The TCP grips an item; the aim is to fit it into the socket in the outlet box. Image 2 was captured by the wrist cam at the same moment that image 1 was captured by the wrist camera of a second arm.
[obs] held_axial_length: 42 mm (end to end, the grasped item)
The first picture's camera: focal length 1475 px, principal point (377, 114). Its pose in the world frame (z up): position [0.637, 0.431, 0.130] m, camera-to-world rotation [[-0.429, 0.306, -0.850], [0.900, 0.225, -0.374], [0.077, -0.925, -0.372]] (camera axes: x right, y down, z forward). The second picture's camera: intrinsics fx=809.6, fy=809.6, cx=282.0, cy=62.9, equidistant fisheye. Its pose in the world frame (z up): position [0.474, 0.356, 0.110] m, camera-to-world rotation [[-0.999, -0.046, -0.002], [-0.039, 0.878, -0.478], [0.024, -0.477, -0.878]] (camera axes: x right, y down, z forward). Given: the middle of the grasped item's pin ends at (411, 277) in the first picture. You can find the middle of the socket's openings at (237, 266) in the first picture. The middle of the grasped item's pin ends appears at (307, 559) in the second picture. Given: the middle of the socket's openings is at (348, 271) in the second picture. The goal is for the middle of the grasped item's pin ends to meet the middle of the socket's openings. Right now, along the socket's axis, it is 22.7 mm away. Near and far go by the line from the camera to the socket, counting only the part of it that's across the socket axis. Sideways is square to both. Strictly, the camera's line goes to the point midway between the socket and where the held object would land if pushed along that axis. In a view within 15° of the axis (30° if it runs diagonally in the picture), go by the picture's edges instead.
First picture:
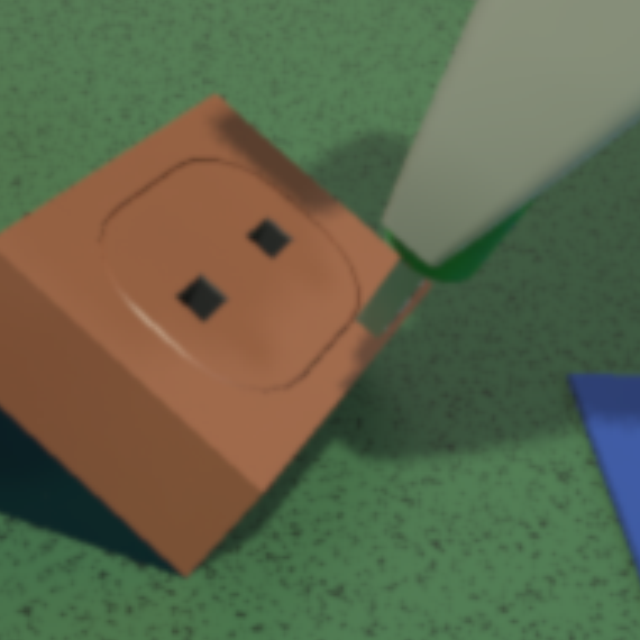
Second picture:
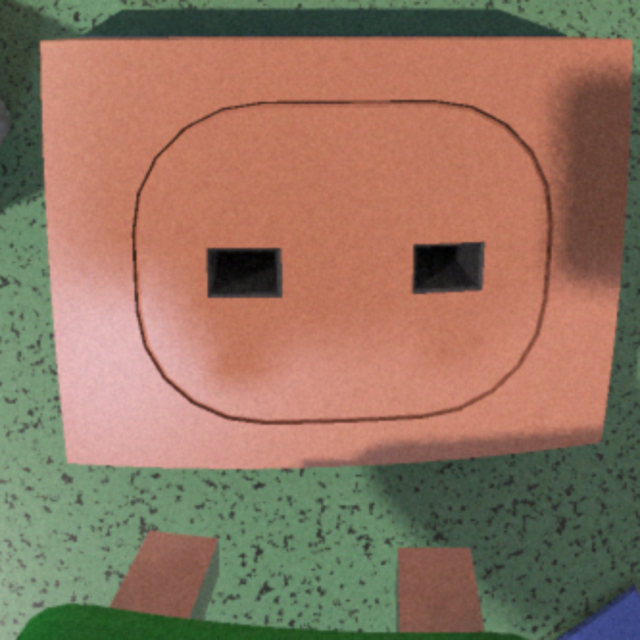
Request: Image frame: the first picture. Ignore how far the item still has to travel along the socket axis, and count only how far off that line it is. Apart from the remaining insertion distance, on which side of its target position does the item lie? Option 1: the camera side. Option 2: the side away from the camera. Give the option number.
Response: 1
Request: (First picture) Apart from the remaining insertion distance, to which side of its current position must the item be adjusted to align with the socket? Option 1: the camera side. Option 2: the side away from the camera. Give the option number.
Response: 2
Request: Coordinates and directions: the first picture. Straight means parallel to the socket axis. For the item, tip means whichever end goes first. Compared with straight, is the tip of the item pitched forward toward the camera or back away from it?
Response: The tip is pitched back away from the camera.
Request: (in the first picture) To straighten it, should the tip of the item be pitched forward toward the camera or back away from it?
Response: The tip should be pitched forward toward the camera.
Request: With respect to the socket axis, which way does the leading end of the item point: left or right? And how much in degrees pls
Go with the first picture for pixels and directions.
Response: Right, 3.9°
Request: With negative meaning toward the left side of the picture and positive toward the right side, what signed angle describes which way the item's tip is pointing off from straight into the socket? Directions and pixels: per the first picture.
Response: +3.9°
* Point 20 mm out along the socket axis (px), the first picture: (307, 177)
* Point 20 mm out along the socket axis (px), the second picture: (373, 342)
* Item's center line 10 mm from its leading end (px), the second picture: (296, 626)
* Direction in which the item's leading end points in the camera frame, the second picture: [0.11, 0.01, 0.99]
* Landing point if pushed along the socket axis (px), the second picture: (296, 440)
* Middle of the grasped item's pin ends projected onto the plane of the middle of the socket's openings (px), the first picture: (325, 375)
